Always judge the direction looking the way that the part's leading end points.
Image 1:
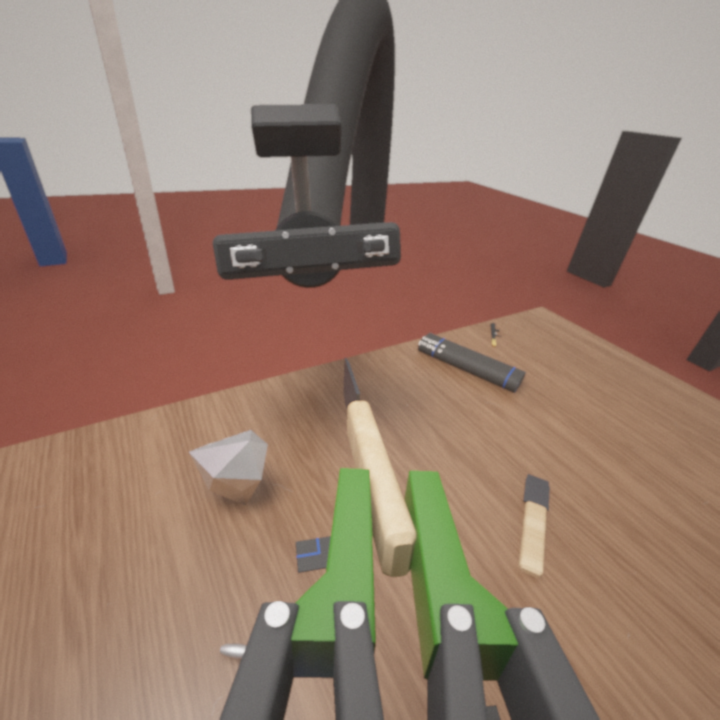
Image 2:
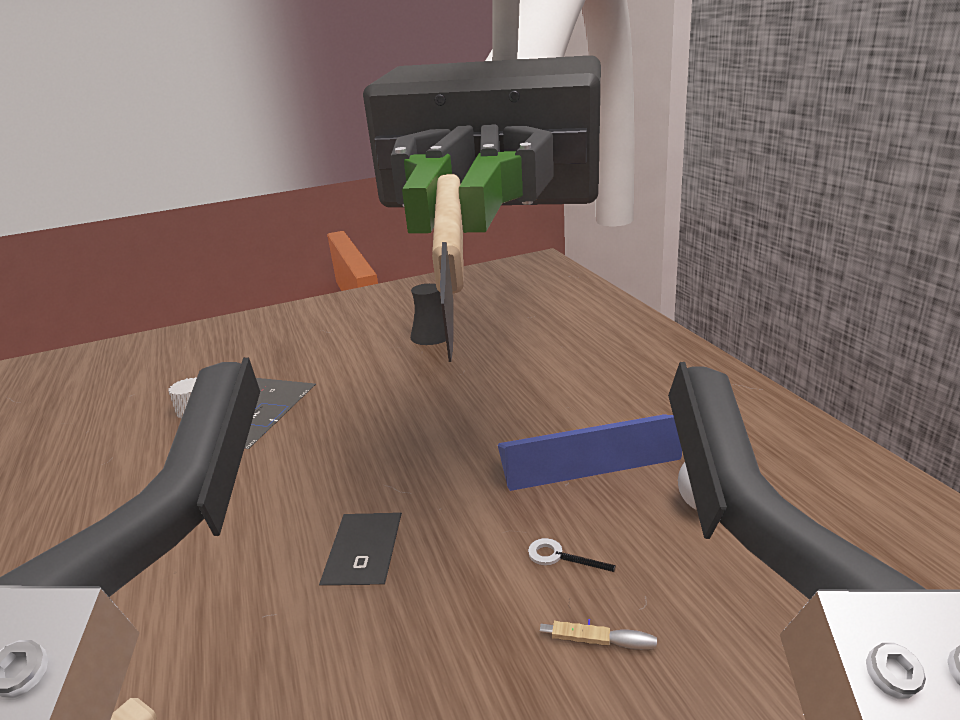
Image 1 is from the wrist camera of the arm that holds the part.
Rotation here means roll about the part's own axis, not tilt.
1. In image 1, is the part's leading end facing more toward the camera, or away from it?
away
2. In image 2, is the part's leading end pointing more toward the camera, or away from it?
toward
